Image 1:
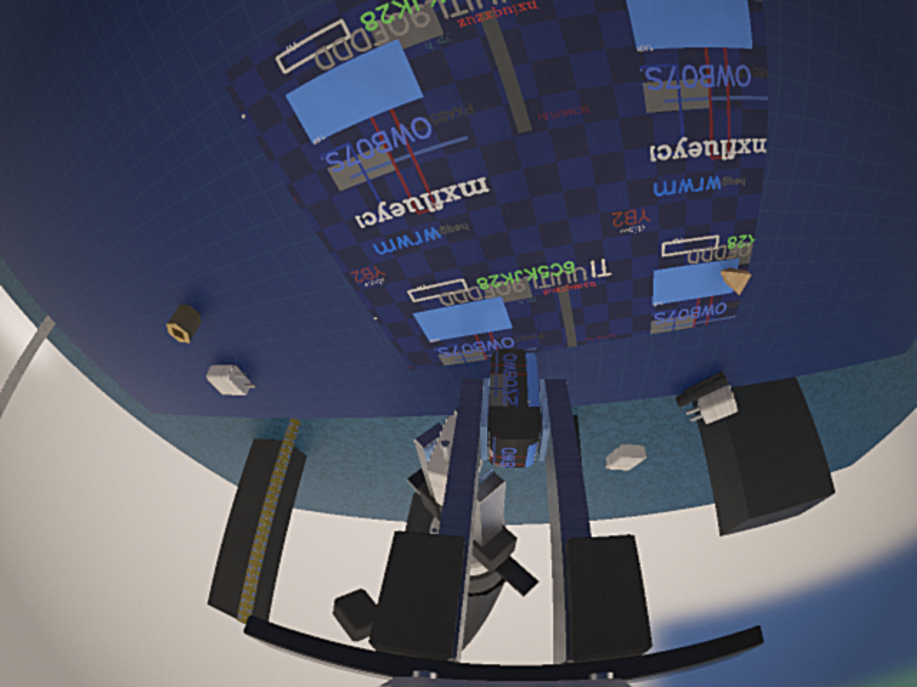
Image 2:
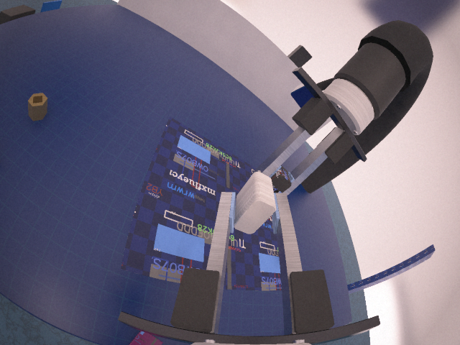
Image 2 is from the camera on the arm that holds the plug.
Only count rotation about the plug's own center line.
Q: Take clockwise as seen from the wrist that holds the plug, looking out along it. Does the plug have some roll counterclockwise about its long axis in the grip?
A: no
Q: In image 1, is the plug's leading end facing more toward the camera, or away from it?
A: toward
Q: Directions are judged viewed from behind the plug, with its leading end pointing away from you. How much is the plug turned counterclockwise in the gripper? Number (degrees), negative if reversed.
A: -30.4
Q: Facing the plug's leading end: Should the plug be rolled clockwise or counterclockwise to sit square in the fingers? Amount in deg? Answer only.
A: 30.4° clockwise
